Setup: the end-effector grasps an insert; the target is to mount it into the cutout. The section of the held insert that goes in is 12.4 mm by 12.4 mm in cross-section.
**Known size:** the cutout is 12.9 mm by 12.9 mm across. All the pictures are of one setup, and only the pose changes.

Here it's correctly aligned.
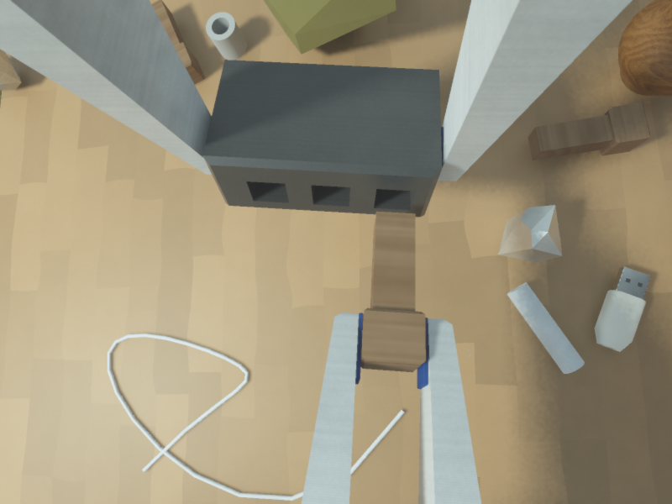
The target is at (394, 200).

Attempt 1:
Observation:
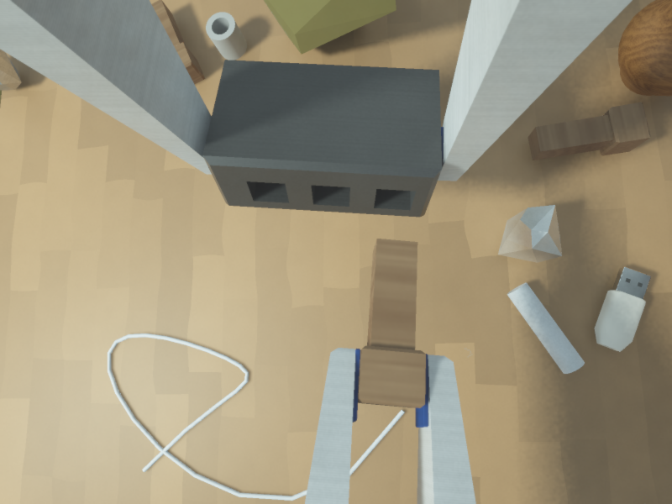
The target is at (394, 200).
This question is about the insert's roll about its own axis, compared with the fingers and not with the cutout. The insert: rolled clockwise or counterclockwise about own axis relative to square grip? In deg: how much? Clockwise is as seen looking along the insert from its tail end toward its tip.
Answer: 0°
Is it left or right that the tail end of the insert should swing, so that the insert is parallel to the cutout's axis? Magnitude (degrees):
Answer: 1° right
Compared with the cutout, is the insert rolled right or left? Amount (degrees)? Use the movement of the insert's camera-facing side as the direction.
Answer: 2° right
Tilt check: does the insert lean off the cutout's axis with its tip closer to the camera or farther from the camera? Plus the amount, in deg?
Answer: 3° closer
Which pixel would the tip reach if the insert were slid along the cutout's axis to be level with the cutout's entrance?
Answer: (395, 195)

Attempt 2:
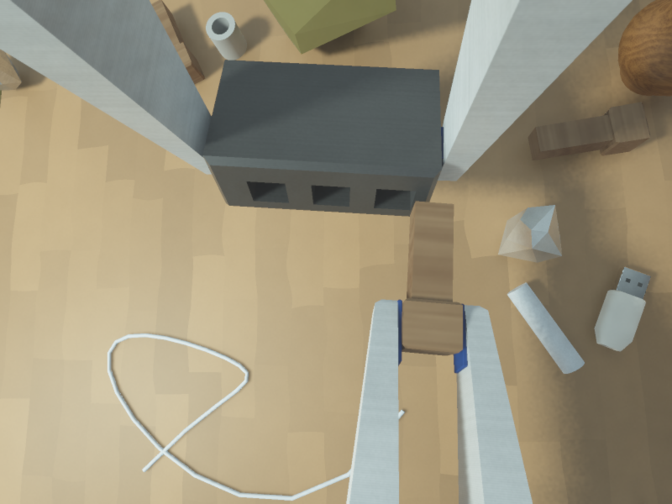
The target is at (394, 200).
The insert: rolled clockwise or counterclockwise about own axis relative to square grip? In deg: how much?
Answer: 0°
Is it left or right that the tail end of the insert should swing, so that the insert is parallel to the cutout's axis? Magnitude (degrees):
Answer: 2° right
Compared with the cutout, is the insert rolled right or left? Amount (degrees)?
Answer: 0°
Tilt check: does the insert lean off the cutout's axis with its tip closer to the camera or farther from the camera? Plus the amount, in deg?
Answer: 6° closer
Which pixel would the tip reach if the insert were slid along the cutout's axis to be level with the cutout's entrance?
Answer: (431, 203)

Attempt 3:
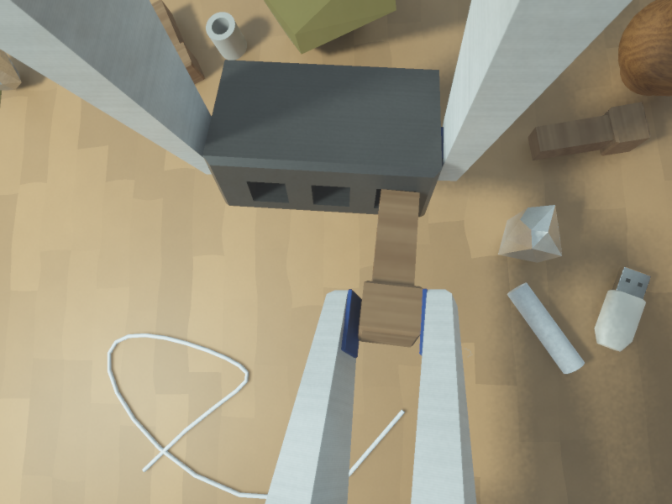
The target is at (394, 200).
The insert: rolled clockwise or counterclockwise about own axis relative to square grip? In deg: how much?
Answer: 21° clockwise
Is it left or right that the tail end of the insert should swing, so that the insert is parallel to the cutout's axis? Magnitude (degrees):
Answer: 3° right
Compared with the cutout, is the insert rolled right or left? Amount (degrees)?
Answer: 1° left
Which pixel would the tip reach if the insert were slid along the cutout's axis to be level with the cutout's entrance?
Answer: (398, 199)

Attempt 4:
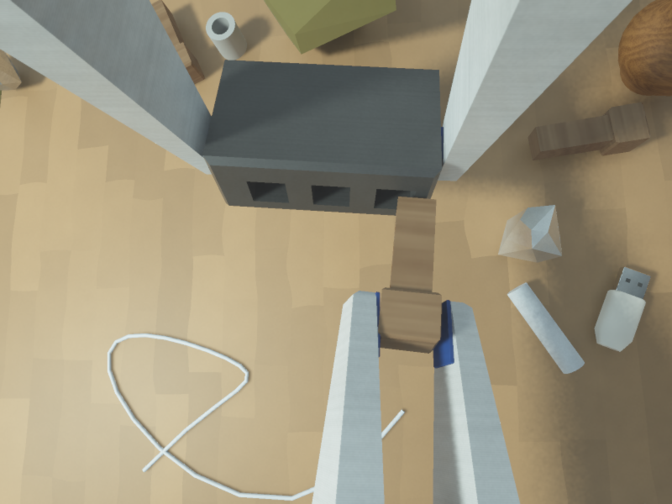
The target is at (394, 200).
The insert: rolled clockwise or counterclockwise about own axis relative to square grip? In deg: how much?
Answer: 18° counterclockwise
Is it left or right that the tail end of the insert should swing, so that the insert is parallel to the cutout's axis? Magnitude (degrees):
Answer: 3° right
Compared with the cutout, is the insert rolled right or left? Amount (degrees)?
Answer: 3° left
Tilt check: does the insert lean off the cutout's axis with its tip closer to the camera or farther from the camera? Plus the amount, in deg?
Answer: 1° farther
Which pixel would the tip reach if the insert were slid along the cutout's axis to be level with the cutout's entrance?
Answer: (415, 203)

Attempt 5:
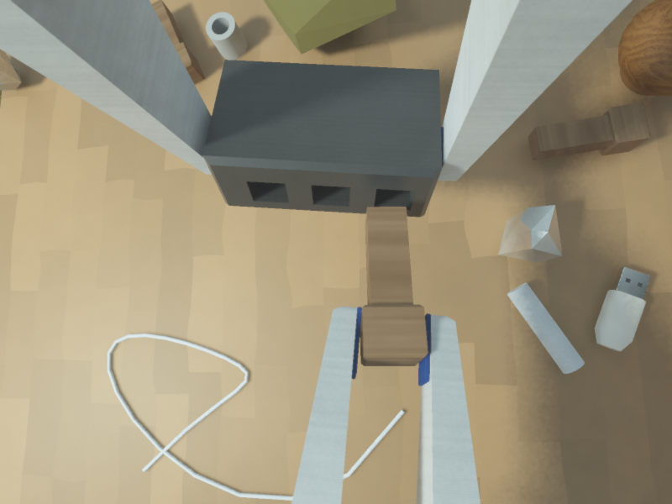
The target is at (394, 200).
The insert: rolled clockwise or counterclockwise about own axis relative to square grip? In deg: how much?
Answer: 0°
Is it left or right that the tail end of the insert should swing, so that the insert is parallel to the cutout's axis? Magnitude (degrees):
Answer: 4° left
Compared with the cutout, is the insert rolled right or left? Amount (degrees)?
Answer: 0°
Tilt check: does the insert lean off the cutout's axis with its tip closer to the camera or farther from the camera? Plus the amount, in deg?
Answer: 0°
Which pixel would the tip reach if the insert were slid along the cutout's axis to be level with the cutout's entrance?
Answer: (385, 196)

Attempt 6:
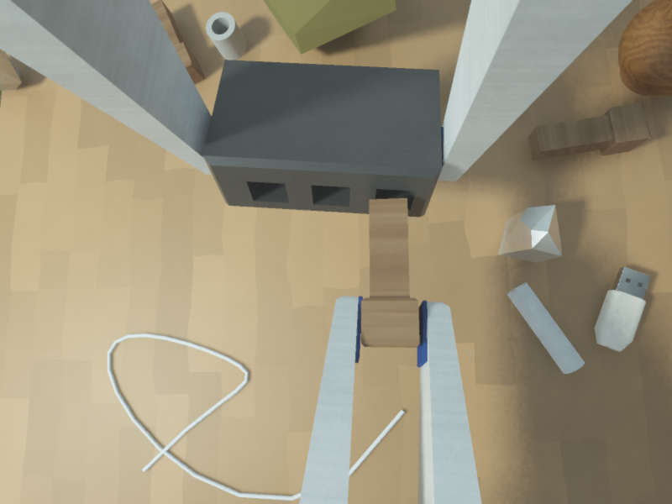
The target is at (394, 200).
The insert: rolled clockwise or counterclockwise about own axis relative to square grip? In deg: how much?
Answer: 7° counterclockwise
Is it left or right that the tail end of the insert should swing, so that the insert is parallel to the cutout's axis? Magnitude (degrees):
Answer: 2° left
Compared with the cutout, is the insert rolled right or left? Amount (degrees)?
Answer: 7° left
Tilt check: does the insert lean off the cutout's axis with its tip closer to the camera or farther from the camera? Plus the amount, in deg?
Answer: 11° closer
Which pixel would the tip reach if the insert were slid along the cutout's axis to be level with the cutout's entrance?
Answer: (388, 200)

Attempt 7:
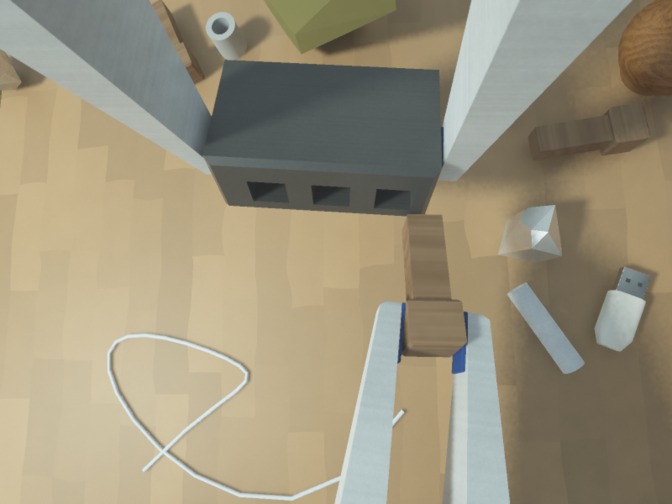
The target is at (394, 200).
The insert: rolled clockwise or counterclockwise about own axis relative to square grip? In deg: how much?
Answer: 0°
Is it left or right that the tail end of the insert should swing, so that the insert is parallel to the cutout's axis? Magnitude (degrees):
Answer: 4° left
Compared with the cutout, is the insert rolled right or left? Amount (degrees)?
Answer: 2° right
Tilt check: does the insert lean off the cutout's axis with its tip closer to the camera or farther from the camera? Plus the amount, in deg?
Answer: 3° farther
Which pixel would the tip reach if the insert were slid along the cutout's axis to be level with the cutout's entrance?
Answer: (421, 221)
